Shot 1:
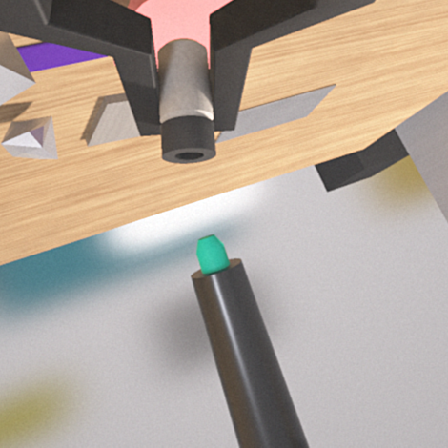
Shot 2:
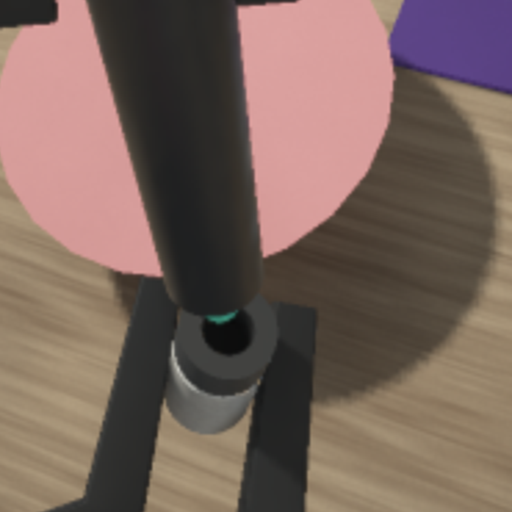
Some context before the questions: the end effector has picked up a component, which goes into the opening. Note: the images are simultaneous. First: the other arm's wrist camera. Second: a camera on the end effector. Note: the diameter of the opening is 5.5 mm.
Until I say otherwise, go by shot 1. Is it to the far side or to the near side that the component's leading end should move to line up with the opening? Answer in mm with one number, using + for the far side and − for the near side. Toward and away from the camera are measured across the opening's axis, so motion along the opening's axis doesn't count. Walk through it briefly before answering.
Shot 1: tip at [206, 237], opening at [189, 156]
Shot 2: tip at [220, 308], opening at [228, 329]
Let g be the gap along the axis, d the offset away from shot 1's camera, and s the offset to the right in shot 1
s ≈ 2.1 mm
In shot 1 it looks 14.3 mm out along the axis: 0.96 g + 0.28 d = 14.3
In shot 2 it looks 1.5 mm out along the axis: 0.33 g + 0.92 d - 0.19 s = 1.5
Solving: g = 16.0 mm, d = -3.7 mm
So: 3.7

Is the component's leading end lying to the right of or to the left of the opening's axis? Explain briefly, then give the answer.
Tip at [206, 237], opening at [189, 156]
Gap along the axis ≈ 15.9 mm
Pushed straight in, it lands at [199, 150]
Its miss has a component of 11.1 px right
Scale that way ≈ 5.23 px/mm
Offset = 11.1 / 5.23 = 2.1 mm
So: Right

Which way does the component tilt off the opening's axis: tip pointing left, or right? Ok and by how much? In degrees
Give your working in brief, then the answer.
Tip at [206, 237]
30 mm back along its center line: [262, 412]
If it were straight, that would be at [221, 439]
The difference has a component of 46.1 px right
At about 6.27 px/mm, that's 46.1 / 6.27 = 7.4 mm
Its back end leans asin(7.4 / 30) = 14° that way, so its tip points left
So: 14 degrees left

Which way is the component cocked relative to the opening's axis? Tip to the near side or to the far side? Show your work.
If it were straight, the component would be seen about 83° from end-on
It's seen about 97° from end-on
Its back end leans 97 - 83 = 14° to the far side, so its tip points to the near side
So: Near side
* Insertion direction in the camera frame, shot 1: [-0.06, -0.93, 0.37]
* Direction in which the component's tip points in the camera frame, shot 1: [-0.31, -0.94, 0.13]
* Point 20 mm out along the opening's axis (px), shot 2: [252, 262]
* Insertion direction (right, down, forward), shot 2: [-0.07, 0.55, 0.83]
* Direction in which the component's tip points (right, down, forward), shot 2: [0.14, 0.75, 0.65]
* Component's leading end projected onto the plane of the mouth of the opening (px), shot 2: [204, 358]

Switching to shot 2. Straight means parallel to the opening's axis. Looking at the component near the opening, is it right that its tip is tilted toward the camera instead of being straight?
Yes

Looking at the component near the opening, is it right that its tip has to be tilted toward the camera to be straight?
No
